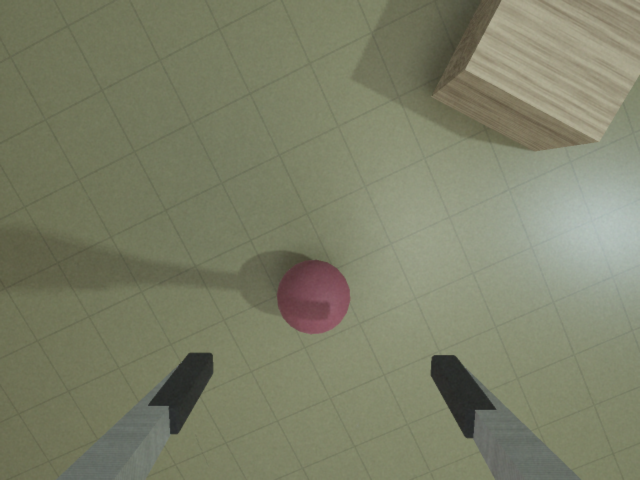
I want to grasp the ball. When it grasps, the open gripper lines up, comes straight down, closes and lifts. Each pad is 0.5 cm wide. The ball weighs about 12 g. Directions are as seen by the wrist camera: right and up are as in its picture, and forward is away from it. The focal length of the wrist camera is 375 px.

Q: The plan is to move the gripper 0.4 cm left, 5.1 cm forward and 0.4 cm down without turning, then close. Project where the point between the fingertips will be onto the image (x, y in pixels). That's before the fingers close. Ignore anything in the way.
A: [312, 335]

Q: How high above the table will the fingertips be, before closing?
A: 2.3 cm

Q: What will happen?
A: It slips out as the fingers close.
